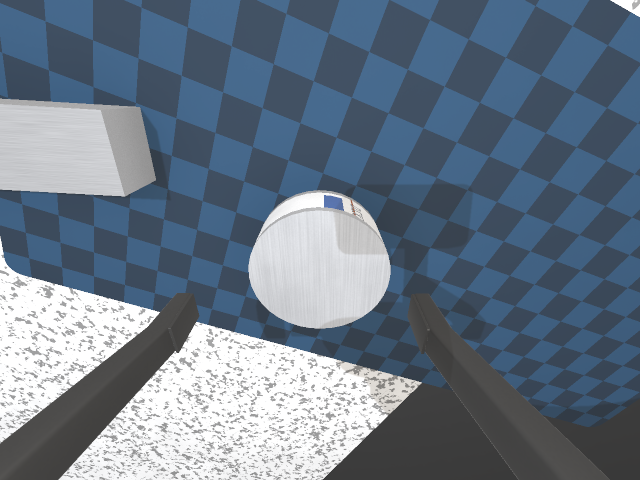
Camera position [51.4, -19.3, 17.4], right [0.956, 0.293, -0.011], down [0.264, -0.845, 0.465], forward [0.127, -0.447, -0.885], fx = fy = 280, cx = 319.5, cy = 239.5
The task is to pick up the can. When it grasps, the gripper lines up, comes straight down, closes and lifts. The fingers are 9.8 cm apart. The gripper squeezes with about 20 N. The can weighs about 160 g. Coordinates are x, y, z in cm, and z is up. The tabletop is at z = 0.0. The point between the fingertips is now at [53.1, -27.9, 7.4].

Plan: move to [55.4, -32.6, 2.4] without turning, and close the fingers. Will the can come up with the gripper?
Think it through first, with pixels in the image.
Open fingertips: [252, 314] and [391, 315]
Their height above the table: 2.4 cm
Way in: clear.
The fingers overlap it by 1.1 cm from their tips.
They meet a corner or a slope.
That's too steep for friction to hold.
Answer: No.

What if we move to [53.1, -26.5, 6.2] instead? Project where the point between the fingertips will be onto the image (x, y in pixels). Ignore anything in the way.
[311, 267]

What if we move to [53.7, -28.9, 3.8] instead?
[312, 278]

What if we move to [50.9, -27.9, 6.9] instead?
[257, 286]

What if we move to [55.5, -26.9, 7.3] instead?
[359, 301]

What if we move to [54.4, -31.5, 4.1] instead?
[312, 317]

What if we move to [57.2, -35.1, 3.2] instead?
[334, 353]
